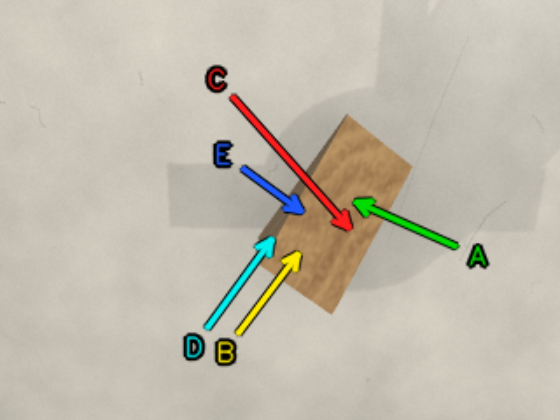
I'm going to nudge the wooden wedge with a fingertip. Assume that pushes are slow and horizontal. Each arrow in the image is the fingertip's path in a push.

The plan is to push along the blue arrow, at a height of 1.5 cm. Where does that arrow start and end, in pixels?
From (243, 168) to (300, 211)

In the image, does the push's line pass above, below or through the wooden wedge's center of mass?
Through it

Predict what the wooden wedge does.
It slides along with almost no turn.
